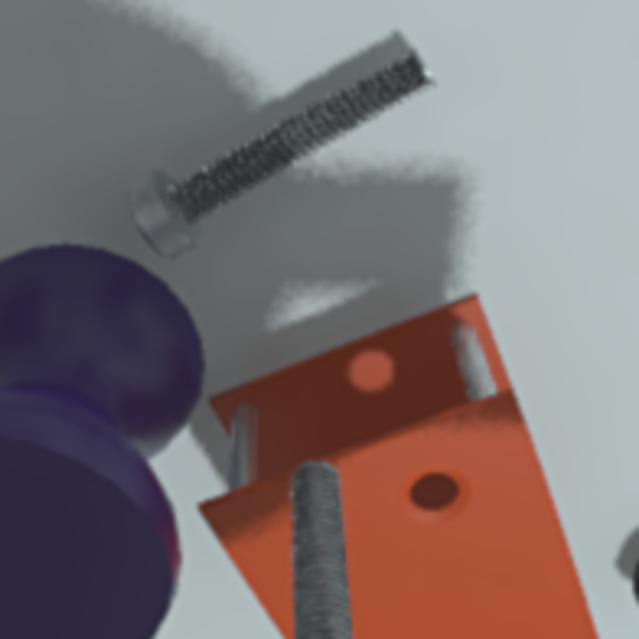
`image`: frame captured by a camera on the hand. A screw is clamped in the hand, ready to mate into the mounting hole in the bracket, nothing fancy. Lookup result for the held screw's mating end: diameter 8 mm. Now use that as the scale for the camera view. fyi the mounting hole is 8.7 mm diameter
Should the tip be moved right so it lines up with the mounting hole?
yes
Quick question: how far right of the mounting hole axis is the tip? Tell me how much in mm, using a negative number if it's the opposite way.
-19.1
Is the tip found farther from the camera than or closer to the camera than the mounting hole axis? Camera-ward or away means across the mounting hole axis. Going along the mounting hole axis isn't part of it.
closer
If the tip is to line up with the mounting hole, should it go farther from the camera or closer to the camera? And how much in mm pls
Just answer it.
11.8 mm farther
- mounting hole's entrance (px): (435, 496)
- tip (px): (315, 479)
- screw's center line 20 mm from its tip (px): (319, 565)
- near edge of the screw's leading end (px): (312, 460)
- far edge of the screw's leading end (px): (318, 498)
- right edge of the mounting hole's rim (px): (460, 493)
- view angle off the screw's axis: 38°
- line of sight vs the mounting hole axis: 40°
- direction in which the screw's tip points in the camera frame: [0.00, -0.58, 0.81]
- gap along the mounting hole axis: 6.3 mm
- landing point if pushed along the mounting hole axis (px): (314, 456)
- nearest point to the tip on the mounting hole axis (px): (439, 520)
